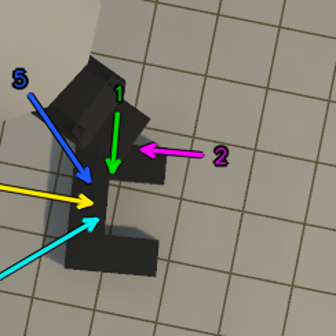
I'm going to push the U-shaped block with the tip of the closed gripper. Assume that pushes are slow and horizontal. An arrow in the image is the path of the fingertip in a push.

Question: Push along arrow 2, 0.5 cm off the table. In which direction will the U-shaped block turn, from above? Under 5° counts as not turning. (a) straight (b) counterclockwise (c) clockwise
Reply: b
